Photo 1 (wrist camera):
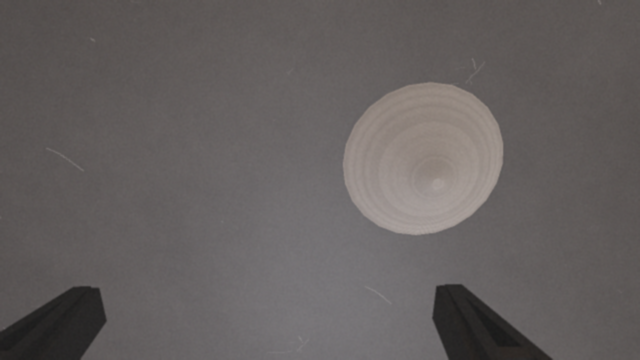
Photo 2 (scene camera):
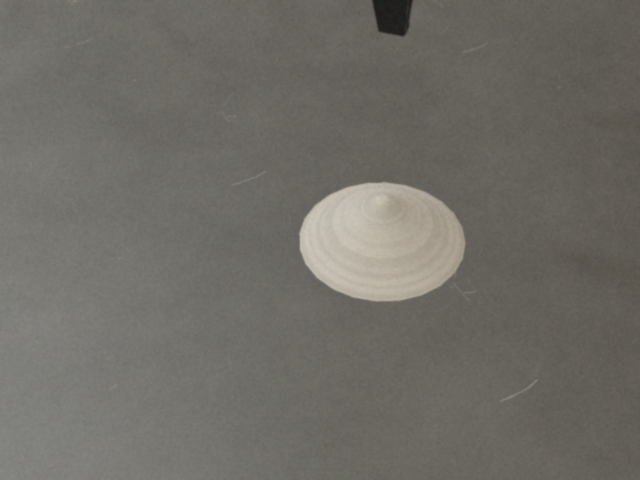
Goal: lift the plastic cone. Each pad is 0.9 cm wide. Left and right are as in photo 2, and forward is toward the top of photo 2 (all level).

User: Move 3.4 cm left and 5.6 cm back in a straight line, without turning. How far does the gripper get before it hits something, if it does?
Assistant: All the way
